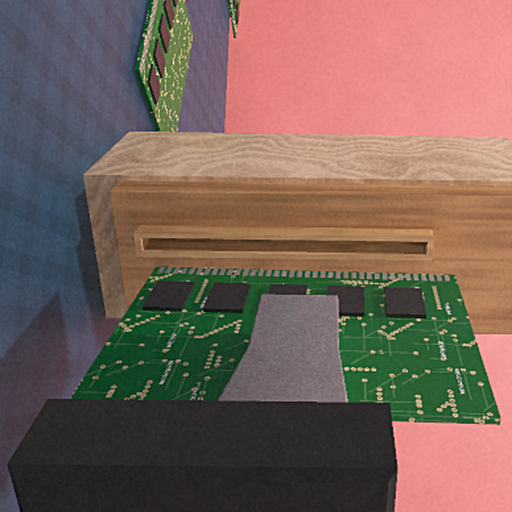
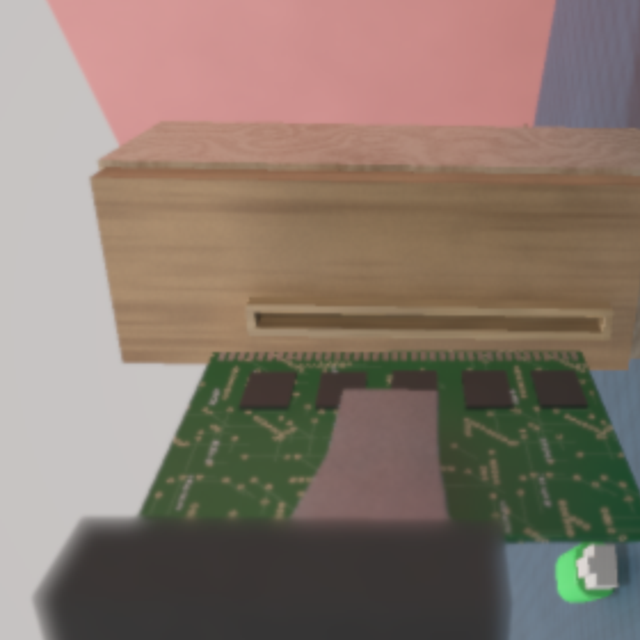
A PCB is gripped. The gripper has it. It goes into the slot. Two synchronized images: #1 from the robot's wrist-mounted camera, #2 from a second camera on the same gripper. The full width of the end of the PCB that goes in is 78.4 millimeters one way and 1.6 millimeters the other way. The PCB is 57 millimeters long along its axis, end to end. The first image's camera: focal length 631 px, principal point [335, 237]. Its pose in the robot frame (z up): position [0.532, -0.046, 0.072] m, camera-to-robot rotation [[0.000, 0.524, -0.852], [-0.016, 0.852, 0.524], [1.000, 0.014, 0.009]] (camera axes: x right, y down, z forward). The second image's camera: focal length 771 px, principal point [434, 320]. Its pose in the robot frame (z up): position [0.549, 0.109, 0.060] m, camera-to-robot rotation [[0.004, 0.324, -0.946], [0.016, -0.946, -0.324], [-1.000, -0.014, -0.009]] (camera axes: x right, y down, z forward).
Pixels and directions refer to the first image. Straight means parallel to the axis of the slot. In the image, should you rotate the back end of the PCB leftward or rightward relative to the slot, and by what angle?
Rightward, 2°
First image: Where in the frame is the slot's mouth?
[284, 246]
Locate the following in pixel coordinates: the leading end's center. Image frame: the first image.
[304, 273]
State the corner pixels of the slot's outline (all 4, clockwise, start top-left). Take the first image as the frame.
[141, 238], [426, 242], [425, 254], [143, 250]
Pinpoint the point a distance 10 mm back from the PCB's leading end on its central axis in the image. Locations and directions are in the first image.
[302, 291]
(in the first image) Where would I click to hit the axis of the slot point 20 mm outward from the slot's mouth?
[278, 280]
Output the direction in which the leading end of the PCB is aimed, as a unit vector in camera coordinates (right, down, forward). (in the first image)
[0.03, -0.40, 0.92]
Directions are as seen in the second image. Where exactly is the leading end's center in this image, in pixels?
[398, 354]
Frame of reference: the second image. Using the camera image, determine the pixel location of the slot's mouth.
[429, 322]
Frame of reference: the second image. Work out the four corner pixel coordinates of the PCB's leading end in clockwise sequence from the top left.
[221, 351], [573, 350], [572, 357], [222, 357]
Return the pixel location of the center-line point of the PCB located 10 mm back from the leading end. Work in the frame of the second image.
[398, 378]
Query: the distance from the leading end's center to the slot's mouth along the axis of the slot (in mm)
15.7 mm
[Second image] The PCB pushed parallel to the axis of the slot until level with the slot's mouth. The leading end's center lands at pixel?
[401, 322]
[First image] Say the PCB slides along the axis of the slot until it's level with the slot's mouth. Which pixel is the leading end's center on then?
[307, 246]
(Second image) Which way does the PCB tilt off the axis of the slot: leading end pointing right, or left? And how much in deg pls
Left, 2°
